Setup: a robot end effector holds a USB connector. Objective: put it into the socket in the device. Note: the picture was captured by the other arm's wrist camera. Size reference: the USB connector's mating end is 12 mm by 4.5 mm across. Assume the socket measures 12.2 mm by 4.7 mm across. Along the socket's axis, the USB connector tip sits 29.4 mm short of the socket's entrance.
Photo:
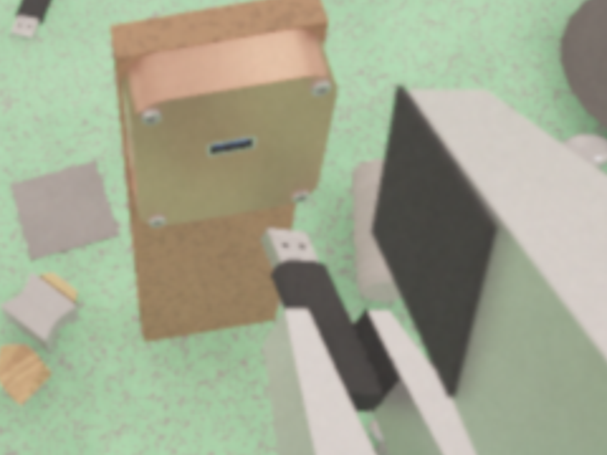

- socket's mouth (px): (231, 146)
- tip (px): (282, 235)
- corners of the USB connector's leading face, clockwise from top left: (267, 227), (305, 231), (297, 242), (259, 239)
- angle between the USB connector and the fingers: 0.0°
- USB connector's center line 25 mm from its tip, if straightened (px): (307, 320)
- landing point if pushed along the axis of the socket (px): (256, 145)
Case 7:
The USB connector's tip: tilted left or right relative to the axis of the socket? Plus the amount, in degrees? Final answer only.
6.0° left
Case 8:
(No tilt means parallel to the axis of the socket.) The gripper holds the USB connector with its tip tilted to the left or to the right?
The tip is tilted to the left.
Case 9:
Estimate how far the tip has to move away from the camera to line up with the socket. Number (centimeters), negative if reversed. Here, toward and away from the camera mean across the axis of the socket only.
-0.3
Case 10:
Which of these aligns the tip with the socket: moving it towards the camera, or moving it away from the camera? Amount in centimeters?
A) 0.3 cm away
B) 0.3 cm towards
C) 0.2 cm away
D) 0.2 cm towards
B
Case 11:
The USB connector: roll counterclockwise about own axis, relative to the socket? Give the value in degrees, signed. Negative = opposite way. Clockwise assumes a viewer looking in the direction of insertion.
-26.6
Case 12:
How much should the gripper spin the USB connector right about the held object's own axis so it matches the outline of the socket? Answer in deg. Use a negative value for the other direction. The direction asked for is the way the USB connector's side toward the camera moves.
-26.6
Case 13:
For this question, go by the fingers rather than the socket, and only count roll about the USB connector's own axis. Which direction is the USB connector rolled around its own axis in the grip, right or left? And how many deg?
3.7° right
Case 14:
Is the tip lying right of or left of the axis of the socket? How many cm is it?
0.7 cm right
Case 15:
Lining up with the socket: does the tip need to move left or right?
left
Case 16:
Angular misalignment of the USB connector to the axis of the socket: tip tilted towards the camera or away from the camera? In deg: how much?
9.7° away
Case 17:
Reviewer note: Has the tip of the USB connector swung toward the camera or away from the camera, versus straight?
The tip has swung 9.7° away from the camera.
